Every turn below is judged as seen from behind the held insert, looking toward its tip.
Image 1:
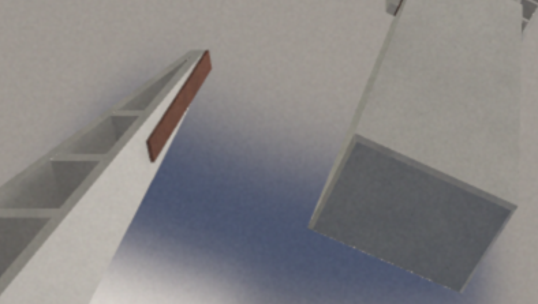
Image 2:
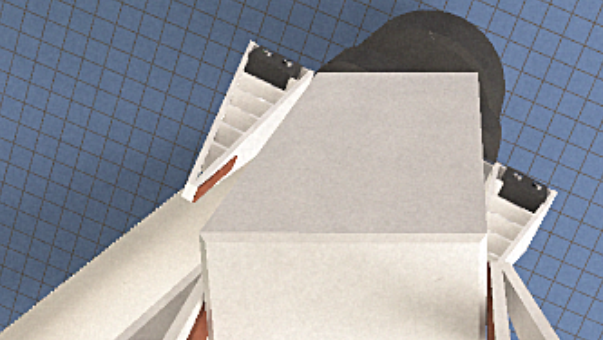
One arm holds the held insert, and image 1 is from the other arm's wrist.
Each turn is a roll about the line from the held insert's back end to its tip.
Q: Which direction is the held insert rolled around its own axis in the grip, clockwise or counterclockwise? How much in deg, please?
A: 0 deg
